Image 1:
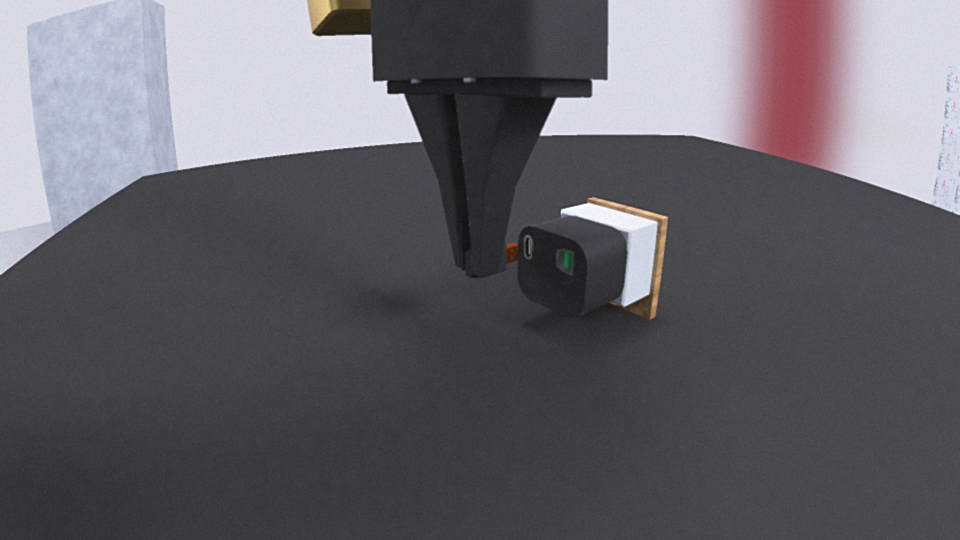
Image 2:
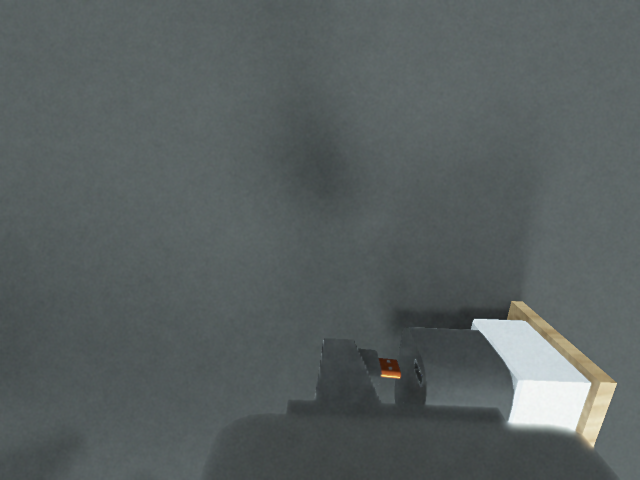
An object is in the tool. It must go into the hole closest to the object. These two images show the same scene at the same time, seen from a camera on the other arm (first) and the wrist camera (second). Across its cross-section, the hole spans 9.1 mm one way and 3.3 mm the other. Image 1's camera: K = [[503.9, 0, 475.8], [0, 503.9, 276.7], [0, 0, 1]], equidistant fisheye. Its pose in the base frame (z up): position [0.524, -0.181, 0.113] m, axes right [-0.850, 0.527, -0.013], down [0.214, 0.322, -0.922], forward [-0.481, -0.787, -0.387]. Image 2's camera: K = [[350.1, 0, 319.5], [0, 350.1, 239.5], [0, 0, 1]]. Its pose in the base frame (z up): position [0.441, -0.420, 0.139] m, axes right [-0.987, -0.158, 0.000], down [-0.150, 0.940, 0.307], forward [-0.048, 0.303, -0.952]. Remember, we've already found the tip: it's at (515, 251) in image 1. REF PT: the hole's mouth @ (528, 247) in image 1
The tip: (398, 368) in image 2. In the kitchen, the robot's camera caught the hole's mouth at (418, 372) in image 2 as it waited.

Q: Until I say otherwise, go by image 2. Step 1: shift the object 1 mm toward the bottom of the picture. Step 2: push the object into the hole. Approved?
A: No. Tilt the object's tail end 3° toward the bottom of the picture, pivoting on its tip. Then make that move, and slide it straight in.
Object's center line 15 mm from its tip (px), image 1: (488, 259)
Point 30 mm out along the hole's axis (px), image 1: (474, 262)
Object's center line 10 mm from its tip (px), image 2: (369, 366)
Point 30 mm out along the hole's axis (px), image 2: (330, 369)
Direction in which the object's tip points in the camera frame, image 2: [0.99, 0.10, 0.02]
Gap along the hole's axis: 7 mm
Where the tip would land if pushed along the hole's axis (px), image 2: (417, 369)
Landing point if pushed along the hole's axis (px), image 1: (527, 248)
